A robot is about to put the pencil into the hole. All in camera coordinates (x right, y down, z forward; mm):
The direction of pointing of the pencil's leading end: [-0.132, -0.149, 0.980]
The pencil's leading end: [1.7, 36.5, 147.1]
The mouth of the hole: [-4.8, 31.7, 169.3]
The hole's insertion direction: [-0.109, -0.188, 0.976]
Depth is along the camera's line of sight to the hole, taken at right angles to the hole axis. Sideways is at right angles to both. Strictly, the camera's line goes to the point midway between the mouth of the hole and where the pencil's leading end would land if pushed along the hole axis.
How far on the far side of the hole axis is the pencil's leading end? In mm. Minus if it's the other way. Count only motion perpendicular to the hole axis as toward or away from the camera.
1.4
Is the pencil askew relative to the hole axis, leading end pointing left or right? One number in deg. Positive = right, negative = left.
-1.8
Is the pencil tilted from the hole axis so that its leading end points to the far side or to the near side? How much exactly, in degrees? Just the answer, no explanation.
Far side, 1.9°
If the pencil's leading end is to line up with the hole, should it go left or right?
Left
